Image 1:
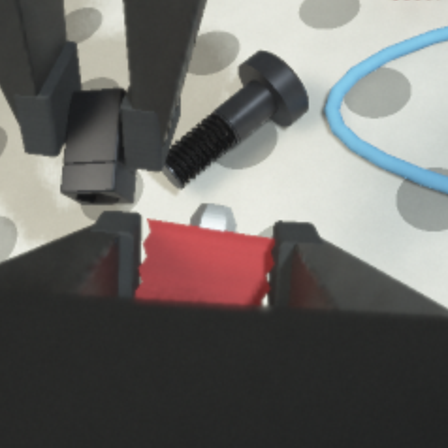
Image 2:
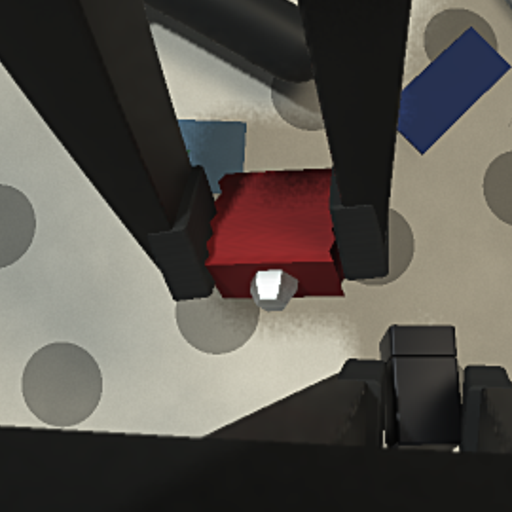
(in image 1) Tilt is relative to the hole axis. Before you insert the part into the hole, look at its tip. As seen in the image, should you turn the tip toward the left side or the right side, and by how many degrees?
The left side, 5 degrees
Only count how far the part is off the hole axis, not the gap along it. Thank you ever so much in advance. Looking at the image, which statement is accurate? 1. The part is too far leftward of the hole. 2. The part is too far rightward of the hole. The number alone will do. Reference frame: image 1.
2
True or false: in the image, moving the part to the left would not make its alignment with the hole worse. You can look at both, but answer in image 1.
True
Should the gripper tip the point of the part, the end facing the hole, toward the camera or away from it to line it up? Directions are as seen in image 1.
Away from it
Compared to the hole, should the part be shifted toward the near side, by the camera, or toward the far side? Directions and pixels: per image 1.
Toward the far side, 17 mm.
